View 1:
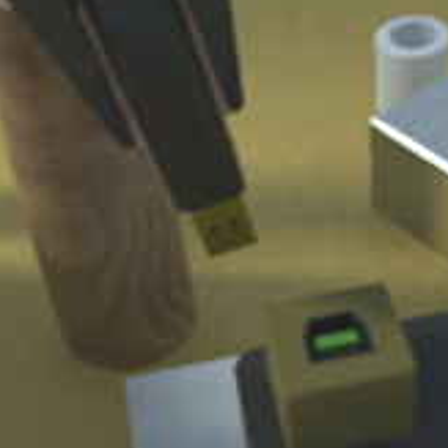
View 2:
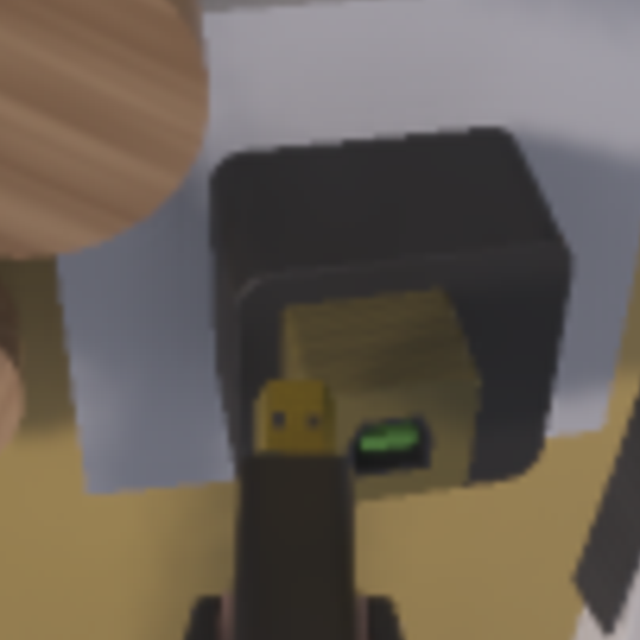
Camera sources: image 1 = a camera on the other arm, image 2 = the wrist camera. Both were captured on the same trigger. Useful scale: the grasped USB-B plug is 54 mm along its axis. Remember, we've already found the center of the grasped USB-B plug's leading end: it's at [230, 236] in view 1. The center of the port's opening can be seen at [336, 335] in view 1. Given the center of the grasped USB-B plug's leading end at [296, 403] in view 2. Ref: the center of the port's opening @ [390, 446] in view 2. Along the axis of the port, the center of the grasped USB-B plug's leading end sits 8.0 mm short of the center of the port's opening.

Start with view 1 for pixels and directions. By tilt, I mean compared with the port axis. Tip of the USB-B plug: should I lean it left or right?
Left.
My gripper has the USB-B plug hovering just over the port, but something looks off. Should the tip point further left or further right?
Further left.
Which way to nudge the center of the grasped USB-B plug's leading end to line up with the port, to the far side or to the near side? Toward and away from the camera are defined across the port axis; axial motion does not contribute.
near side
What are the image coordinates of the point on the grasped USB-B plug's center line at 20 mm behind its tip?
[191, 139]
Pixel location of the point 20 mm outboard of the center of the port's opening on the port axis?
[330, 239]
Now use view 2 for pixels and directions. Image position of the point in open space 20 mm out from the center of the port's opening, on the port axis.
[429, 581]
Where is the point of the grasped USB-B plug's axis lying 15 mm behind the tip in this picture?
[295, 515]
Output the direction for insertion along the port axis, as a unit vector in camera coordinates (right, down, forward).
[-0.17, -0.55, 0.82]
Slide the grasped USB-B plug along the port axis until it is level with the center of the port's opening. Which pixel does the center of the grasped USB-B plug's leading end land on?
[283, 350]
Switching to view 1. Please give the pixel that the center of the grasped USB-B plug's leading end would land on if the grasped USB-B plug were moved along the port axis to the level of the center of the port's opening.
[236, 272]
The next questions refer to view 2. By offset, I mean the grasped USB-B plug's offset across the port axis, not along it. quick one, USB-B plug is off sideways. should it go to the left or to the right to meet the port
to the right
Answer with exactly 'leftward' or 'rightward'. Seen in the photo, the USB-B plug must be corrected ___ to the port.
rightward
